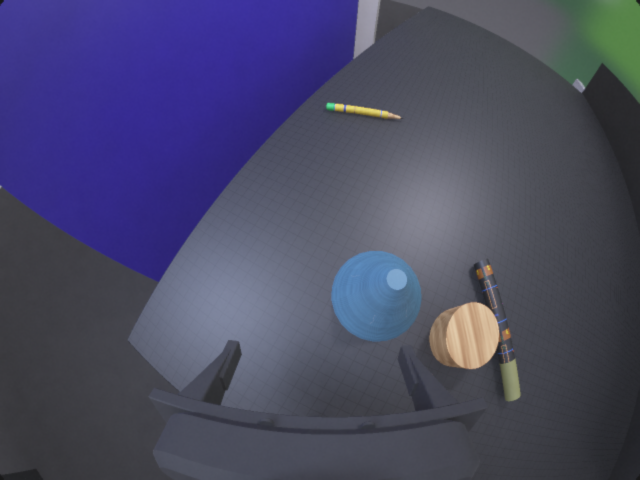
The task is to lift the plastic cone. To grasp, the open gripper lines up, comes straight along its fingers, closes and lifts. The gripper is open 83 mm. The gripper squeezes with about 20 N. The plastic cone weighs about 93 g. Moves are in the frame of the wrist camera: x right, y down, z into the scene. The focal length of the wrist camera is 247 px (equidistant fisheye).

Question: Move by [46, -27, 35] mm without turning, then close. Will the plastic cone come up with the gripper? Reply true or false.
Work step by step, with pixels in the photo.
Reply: Open fingertips: [327, 287] and [448, 286]
Their height above the table: 50 mm
Way in: clear.
The fingers overlap it by 4 mm from their tips.
They meet a corner or a slope.
That's too steep for friction to hold.
Answer: false

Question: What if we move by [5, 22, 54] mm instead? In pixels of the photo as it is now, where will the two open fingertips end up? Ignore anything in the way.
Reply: [270, 346] and [381, 348]

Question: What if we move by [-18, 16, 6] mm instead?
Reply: [217, 365] and [361, 375]
